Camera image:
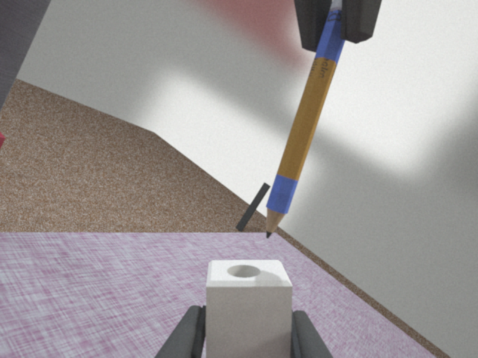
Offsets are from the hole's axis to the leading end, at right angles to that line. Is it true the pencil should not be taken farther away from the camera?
Yes

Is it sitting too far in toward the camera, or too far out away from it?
Too far out away from it

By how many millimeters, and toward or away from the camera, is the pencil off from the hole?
8.5 mm away from the camera.

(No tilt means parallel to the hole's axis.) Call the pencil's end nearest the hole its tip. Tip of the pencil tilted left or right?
Left

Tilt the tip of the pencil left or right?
Right

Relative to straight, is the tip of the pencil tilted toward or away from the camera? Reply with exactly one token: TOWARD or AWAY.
TOWARD

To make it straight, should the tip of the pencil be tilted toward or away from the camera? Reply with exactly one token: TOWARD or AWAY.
AWAY

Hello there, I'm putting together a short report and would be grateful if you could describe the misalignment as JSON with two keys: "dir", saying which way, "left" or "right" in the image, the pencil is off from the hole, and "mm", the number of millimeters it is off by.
{"dir": "right", "mm": 9.6}

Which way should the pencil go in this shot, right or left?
It should go left.

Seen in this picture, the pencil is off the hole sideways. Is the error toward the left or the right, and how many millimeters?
Toward the right, 9.6 mm
